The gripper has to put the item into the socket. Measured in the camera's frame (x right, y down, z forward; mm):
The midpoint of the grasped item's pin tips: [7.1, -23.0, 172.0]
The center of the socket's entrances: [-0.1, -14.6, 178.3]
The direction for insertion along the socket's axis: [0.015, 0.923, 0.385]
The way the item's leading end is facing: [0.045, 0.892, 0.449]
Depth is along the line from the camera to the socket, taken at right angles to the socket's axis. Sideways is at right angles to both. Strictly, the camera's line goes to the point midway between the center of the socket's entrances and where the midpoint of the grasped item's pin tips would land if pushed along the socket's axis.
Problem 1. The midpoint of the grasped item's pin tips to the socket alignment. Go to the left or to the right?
Left
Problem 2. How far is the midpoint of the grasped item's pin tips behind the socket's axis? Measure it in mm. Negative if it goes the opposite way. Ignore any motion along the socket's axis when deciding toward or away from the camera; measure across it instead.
-2
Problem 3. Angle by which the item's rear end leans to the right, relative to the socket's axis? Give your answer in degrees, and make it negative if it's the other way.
-2
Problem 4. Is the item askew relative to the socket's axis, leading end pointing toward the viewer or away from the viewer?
Away
